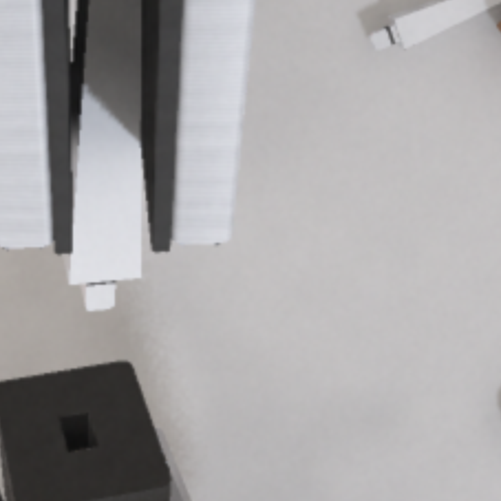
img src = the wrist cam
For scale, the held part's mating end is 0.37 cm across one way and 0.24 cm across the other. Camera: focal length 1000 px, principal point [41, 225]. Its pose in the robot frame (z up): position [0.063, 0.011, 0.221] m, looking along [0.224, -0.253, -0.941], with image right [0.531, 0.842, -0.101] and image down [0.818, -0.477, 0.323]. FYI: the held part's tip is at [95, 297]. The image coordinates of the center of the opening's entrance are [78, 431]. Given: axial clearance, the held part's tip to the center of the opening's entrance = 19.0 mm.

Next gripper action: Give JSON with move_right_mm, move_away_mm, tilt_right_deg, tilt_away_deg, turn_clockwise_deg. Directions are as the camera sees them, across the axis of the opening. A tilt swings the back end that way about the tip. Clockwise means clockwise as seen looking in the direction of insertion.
{"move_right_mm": -1.9, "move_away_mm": 1.2, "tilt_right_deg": -2, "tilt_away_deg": 2, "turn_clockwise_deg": -3}

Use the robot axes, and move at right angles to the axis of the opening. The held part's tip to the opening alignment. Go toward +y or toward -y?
-y

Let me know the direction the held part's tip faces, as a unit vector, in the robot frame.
[0.76, -0.52, -0.38]

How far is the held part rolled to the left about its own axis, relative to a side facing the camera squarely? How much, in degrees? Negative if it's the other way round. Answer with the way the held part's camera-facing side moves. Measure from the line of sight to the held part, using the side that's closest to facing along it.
-11.9

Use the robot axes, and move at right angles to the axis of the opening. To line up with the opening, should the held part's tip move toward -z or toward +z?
-z

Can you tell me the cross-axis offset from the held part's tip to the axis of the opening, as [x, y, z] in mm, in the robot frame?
[-1.3, -1.5, -1.0]

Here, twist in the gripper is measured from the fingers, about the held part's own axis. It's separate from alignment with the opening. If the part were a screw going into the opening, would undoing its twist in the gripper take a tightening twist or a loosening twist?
It would take a tightening twist of 8.6 degrees.

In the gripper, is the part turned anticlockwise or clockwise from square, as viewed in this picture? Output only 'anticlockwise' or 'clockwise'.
anticlockwise

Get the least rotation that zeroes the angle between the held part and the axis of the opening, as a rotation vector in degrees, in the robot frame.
[0, -2, 2]

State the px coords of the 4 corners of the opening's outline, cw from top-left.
[59, 416], [87, 411], [97, 445], [67, 450]

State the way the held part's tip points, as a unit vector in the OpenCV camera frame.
[0.00, 0.75, 0.66]

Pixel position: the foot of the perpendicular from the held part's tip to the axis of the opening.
[73, 288]

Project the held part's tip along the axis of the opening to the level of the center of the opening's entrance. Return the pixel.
[97, 440]
